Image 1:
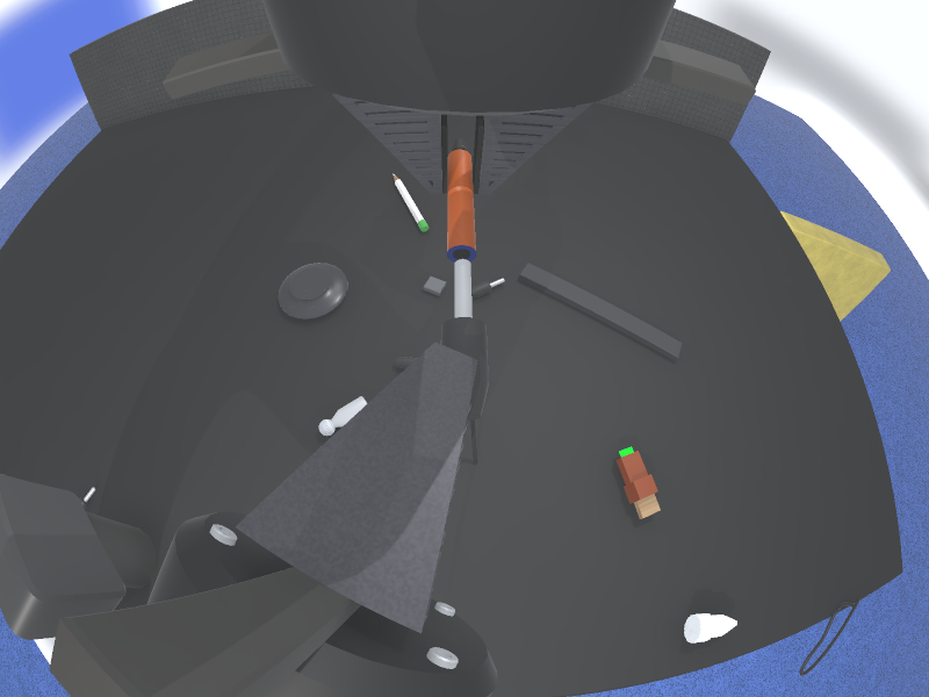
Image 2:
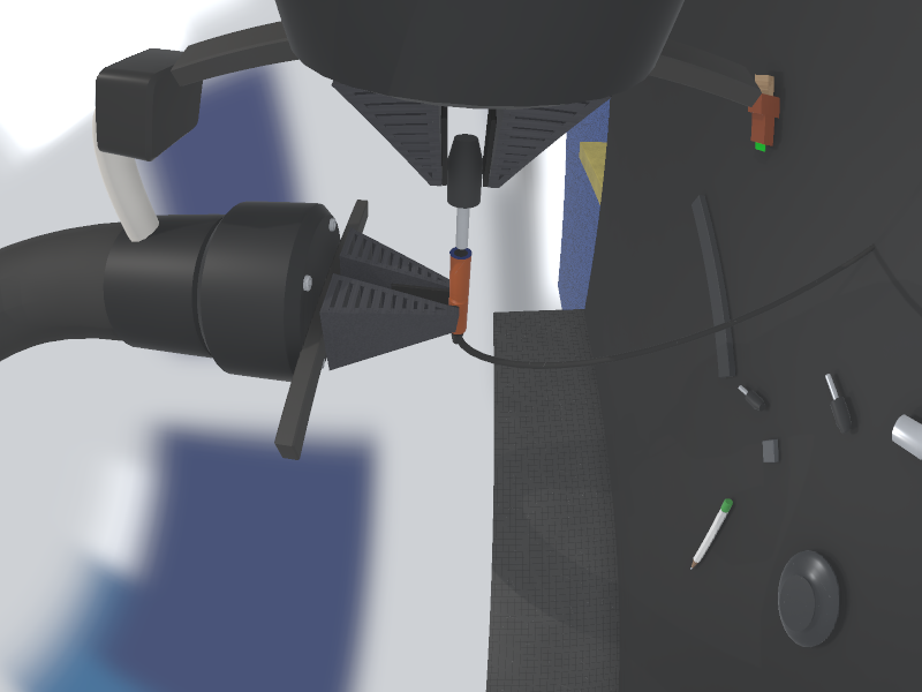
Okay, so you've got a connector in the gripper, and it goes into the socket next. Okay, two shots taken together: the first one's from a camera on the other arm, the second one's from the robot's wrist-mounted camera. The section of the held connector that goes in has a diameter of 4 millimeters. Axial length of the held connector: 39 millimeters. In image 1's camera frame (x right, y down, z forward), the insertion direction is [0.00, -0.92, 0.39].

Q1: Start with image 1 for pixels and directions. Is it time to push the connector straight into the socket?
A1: Yes. It's lined up and straight, so guide it straight in.
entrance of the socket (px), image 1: [461, 254]
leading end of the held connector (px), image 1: [462, 262]
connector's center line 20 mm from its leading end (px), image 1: [463, 335]
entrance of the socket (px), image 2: [460, 252]
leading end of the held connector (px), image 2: [461, 247]
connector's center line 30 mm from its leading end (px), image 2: [465, 164]
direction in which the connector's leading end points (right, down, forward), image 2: [-0.01, 0.65, 0.76]
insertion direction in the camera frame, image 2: [-0.01, 0.65, 0.76]
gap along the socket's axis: 2.2 mm
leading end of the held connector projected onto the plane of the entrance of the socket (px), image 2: [461, 252]
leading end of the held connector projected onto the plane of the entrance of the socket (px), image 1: [462, 254]
